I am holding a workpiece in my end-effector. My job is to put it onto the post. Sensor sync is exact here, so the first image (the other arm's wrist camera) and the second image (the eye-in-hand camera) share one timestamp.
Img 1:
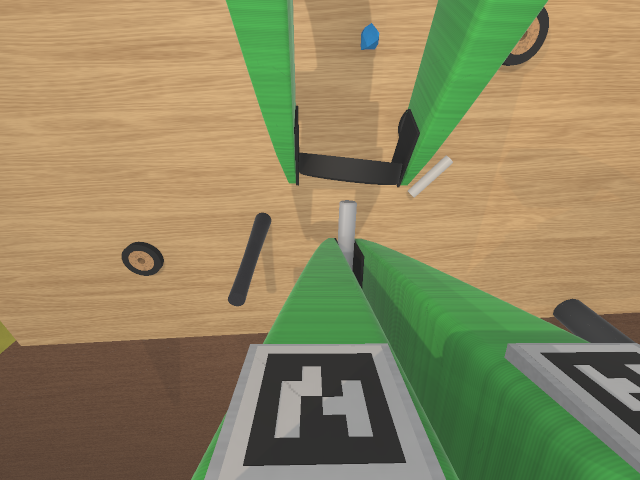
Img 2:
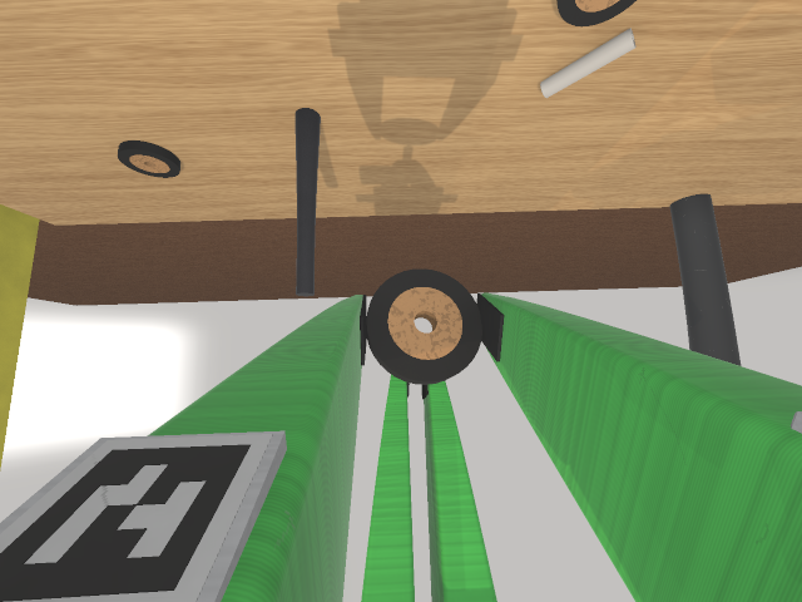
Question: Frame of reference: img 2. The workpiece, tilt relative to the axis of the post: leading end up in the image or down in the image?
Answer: down
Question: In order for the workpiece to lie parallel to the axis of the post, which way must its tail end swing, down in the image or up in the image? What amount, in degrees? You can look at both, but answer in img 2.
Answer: down, 2°
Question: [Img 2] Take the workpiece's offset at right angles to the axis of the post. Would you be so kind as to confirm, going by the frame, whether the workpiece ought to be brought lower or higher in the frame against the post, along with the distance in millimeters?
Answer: Lower, 4.6 mm
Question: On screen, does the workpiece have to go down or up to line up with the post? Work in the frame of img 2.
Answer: Down
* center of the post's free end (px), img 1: (348, 201)
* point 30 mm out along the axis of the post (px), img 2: (428, 327)
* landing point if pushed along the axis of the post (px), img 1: (346, 199)
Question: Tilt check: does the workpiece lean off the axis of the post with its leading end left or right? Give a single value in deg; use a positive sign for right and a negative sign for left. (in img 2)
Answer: -5
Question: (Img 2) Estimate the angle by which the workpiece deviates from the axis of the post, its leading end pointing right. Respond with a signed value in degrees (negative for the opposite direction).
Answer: -5
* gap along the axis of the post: 10.2 mm
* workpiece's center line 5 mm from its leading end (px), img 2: (423, 324)
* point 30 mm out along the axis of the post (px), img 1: (352, 132)
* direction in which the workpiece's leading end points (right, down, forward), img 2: [-0.14, 0.36, 0.92]
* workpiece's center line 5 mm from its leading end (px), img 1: (349, 167)
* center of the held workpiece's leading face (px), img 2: (421, 328)
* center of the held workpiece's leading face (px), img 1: (347, 178)
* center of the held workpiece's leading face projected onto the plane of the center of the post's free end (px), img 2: (418, 333)
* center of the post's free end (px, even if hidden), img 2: (420, 343)
